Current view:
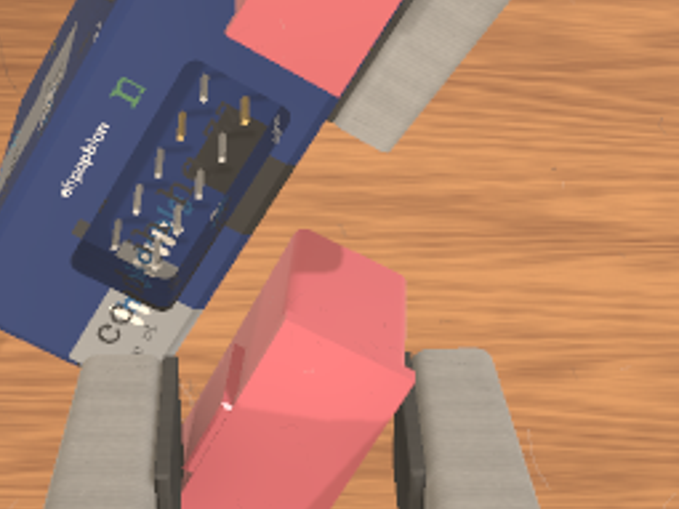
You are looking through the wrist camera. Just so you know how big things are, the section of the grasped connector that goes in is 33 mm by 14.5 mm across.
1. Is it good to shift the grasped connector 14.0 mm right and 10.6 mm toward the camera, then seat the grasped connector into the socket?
Not yet. That move goes the wrong way. Swing the grasped connector's rear end 6° right, pivoting on its leading end. Roll it 4° clockwise, as seen from its rear end. Move the grasped connector 14.0 mm left and 10.6 mm toward the camera. Then guide it straight in.
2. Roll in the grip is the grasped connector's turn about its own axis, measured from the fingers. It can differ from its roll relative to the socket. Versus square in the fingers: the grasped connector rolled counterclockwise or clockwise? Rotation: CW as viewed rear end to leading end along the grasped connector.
clockwise
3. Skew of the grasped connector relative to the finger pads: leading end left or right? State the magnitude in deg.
right, 5°
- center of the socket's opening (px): [178, 191]
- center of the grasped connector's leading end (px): [290, 358]
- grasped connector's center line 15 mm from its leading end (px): [280, 428]
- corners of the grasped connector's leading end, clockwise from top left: [299, 223], [411, 278], [281, 481], [177, 433]
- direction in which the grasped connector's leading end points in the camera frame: [0.06, -0.50, 0.86]
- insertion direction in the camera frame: [-0.03, -0.50, 0.86]
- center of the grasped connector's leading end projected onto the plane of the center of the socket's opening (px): [285, 265]
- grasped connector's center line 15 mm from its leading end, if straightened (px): [293, 428]
